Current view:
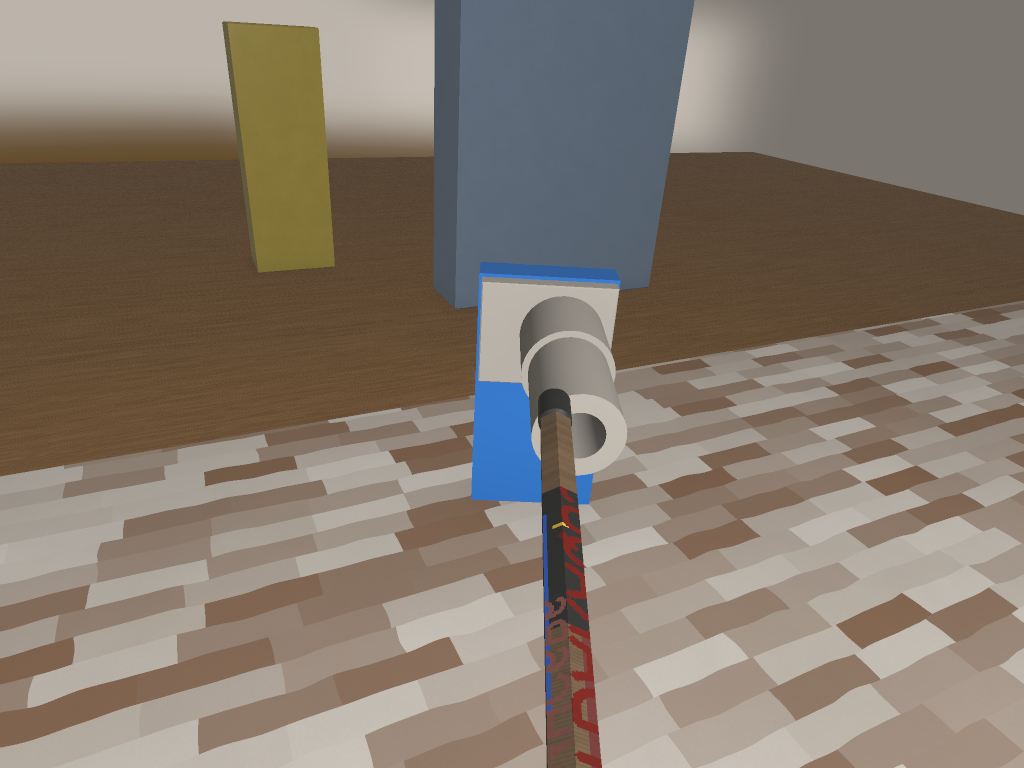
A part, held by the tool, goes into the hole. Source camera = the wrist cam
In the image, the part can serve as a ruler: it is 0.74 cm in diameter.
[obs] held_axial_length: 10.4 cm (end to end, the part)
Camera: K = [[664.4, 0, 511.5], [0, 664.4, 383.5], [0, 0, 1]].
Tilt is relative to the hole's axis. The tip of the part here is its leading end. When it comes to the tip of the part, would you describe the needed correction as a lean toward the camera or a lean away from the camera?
Away
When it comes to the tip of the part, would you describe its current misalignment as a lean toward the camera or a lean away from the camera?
Toward
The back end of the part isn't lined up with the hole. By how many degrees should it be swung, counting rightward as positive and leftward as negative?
+2°
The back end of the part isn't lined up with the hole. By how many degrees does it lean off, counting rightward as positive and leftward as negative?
-2°
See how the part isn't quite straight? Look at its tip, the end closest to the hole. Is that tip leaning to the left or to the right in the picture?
Right
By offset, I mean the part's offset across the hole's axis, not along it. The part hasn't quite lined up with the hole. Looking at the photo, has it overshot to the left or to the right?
It has overshot to the left.
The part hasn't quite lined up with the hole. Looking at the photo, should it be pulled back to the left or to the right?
It should be pulled back to the right.
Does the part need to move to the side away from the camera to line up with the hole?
Yes
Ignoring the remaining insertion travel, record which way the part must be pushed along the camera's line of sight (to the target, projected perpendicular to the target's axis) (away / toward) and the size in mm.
Away, 16.1 mm
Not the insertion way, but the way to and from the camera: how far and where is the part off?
16.1 mm too close to the camera
